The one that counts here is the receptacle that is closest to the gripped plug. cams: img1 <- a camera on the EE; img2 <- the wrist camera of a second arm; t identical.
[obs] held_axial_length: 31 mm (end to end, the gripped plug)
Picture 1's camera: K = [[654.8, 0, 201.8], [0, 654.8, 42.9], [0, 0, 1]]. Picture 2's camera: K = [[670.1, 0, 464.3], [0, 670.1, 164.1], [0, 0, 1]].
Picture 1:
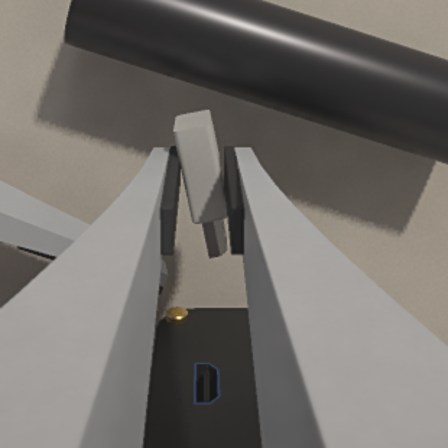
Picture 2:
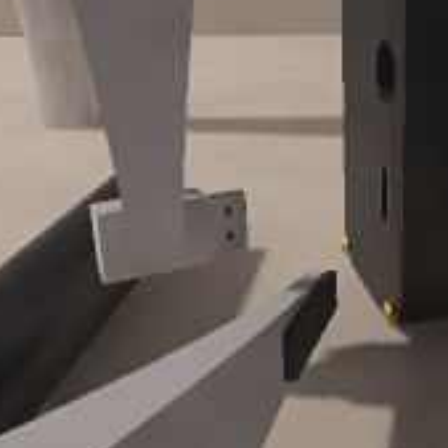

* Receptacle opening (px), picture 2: (384, 195)
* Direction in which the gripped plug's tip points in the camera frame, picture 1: [0.20, 0.97, 0.12]
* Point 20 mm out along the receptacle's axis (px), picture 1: (206, 305)
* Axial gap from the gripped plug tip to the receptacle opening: 34.0 mm
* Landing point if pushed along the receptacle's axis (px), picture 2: (381, 201)

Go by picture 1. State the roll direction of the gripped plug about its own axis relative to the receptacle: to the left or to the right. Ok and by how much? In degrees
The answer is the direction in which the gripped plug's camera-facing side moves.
0.0 degrees
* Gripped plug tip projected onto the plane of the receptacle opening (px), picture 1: (217, 375)
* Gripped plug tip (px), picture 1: (218, 244)
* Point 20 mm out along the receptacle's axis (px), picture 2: (305, 204)

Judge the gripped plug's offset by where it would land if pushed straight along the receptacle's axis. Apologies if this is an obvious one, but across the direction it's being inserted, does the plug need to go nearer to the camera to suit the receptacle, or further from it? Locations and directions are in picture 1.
nearer

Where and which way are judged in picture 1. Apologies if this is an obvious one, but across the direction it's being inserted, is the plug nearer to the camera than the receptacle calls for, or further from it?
further
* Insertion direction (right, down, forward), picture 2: [0.91, -0.09, 0.40]

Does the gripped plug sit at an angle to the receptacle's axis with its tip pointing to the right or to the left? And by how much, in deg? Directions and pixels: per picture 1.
Right, 11.3 degrees

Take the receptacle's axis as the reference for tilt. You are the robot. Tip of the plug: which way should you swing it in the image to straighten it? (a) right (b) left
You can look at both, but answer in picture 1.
b

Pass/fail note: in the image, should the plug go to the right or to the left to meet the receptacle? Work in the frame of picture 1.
To the left
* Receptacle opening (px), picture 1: (206, 382)
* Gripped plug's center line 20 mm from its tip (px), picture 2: (154, 233)
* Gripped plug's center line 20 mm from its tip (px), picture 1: (201, 165)

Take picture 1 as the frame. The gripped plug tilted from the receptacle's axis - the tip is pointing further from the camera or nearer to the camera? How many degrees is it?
Further, 0.2 degrees
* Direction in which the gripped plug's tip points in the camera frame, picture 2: [0.81, -0.14, 0.56]
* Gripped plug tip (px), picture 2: (244, 217)
